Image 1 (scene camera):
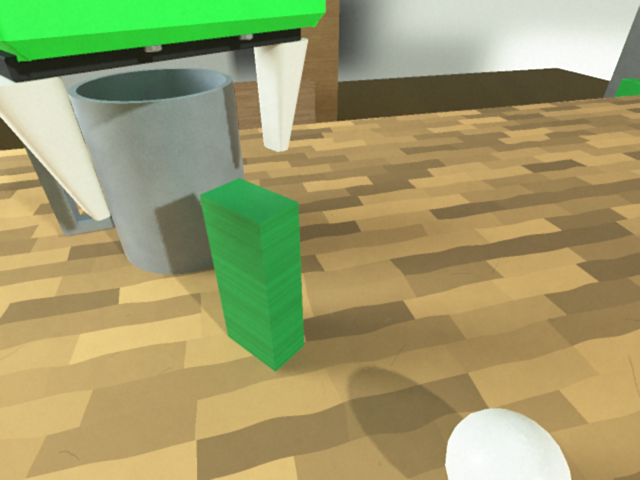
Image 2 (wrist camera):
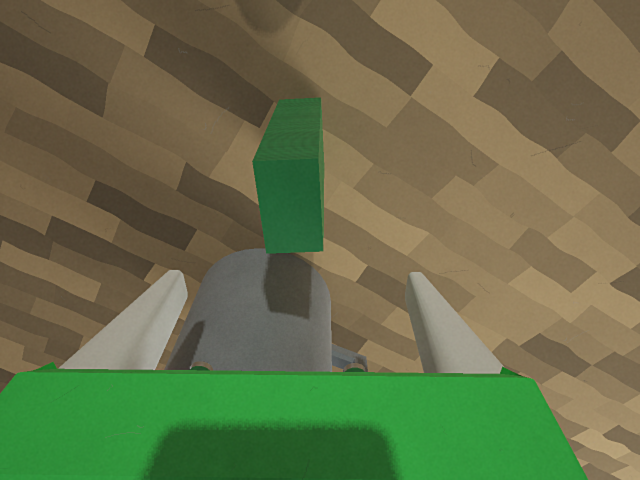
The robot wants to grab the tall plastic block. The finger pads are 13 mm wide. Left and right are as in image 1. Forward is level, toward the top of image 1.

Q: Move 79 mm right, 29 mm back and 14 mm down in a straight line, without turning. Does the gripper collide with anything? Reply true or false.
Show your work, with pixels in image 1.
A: Path of the gripper's tip: (200, 175) to (399, 242)
Height above the table: 78 mm to 64 mm
Nothing is in the way.
Answer: false
